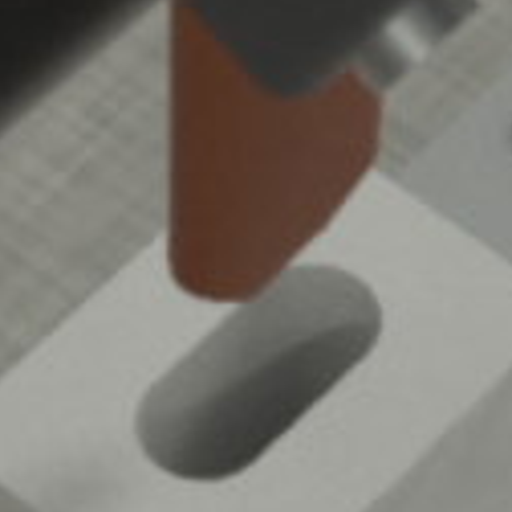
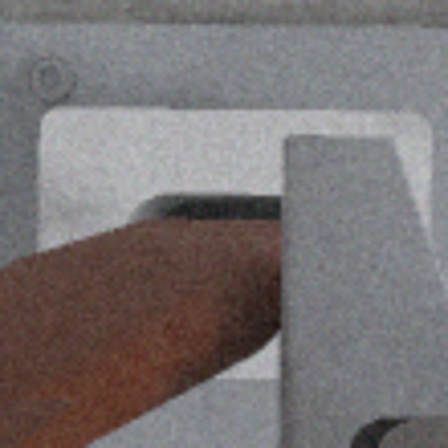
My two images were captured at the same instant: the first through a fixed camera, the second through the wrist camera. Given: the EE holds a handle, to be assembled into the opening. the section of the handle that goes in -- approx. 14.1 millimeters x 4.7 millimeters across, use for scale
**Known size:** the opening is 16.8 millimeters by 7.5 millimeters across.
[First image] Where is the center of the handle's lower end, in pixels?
[271, 245]

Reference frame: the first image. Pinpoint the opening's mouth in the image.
[259, 370]

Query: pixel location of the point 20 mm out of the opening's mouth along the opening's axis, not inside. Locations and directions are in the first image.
[269, 141]

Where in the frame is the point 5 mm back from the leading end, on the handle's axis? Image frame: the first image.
[274, 193]

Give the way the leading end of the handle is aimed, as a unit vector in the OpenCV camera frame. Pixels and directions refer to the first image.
[-0.03, 0.49, 0.87]

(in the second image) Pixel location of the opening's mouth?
[233, 243]

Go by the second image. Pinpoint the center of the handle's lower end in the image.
[227, 250]

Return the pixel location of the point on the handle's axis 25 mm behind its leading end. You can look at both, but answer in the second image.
[184, 276]

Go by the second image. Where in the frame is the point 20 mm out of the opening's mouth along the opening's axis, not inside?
[222, 245]

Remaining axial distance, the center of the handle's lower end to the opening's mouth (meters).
0.0116 m

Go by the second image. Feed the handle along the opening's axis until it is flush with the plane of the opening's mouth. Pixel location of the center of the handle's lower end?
[233, 249]

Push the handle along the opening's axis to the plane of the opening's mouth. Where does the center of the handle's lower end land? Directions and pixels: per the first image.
[265, 374]

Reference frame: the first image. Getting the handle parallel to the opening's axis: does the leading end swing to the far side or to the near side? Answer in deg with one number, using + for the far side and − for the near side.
-5

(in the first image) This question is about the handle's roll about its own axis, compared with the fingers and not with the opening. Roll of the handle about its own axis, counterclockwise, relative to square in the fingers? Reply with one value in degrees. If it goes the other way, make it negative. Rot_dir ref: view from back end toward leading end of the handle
0

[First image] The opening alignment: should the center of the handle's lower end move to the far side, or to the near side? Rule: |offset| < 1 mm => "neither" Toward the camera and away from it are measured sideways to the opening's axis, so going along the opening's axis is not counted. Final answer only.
neither

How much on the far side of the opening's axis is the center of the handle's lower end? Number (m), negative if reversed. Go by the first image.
-0.0002
